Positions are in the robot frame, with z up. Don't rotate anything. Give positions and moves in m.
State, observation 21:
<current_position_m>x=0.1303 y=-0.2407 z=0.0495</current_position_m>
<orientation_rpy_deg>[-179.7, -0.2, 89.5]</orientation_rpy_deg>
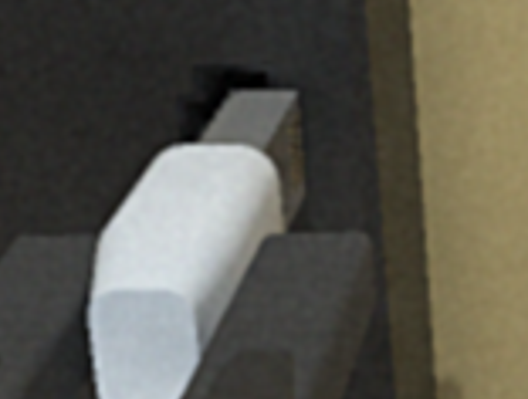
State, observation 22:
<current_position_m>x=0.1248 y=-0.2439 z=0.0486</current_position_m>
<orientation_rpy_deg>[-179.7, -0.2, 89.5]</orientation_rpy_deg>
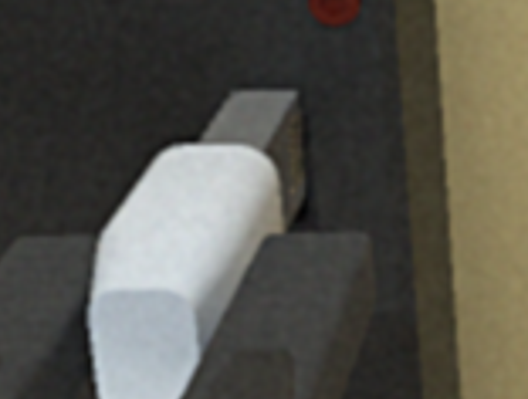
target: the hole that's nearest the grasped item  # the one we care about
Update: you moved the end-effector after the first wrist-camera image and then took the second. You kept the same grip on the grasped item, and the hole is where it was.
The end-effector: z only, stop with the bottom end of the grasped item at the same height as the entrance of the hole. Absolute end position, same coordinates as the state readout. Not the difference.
x=0.1248 y=-0.2439 z=0.0484
